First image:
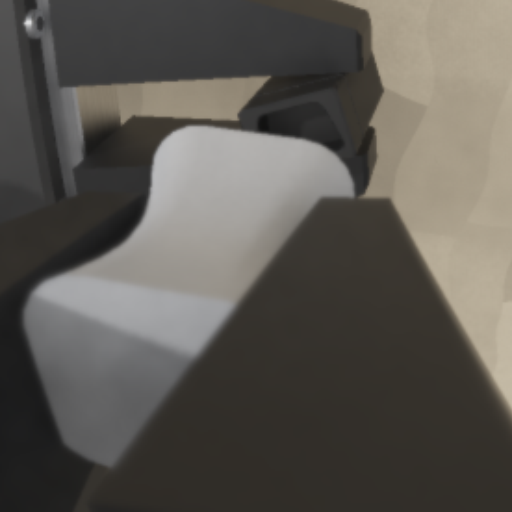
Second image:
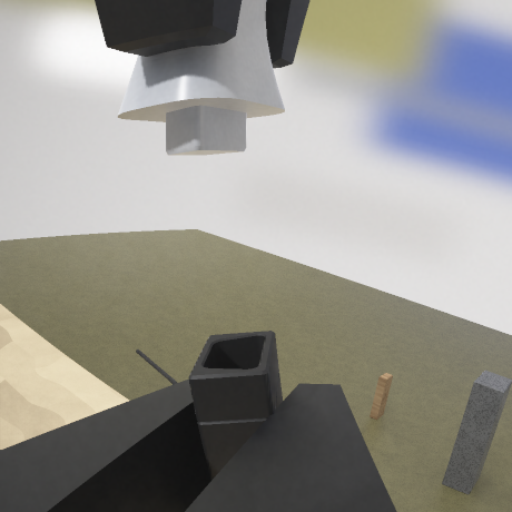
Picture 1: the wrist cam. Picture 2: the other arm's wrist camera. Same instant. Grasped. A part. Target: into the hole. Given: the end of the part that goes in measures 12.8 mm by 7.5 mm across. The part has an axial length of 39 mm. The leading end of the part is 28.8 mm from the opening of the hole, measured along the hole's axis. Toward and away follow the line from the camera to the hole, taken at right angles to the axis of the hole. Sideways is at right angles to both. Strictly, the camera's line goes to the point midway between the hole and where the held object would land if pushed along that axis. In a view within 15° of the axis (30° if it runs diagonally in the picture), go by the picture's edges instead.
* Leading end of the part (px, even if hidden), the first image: [261, 191]
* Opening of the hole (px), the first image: [295, 134]
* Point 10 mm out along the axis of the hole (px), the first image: [279, 159]
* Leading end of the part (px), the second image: [204, 153]
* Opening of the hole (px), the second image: [234, 351]
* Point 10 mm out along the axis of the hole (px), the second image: [226, 285]
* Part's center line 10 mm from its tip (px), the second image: [204, 84]
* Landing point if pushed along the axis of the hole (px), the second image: [221, 343]
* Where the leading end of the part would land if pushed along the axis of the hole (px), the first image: [311, 113]
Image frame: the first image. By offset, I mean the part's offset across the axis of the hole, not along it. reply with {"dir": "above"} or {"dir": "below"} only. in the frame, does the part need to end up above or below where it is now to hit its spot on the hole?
{"dir": "below"}
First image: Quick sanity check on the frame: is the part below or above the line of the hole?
Above
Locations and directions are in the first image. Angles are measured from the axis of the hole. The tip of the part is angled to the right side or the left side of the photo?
It is angled to the left side.
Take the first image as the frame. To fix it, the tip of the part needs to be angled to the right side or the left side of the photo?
It needs to be angled to the right side.
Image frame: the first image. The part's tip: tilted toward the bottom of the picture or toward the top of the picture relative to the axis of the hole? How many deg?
0 deg
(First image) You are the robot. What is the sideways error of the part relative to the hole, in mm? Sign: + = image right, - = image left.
+3 mm
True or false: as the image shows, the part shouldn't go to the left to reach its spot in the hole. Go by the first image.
False
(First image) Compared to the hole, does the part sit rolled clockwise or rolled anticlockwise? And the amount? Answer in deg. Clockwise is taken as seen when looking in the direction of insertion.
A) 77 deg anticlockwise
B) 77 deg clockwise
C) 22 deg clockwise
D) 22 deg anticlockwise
C
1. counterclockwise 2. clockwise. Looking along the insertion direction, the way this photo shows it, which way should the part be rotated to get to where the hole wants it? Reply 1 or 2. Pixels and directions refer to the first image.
1
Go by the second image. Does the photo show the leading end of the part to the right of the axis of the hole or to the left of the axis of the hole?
Left
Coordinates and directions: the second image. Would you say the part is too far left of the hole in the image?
Yes
